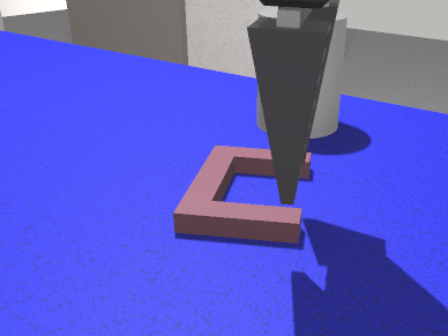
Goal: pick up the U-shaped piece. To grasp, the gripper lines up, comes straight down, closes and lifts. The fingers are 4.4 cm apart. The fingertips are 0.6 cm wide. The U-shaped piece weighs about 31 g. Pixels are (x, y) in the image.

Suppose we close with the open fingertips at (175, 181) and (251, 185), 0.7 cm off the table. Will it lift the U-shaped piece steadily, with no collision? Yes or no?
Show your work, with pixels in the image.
Way in: clear.
The fingers overlap it by 0.4 cm from their tips.
Width at the pads: 1.5 cm
Once gripped, the pads press on it head-on.
Weight: about 31 g
Center of mass: (238, 186), 1.7 cm horizontally from the middle of where it's gripped
The pads can hold that.
Answer: Yes
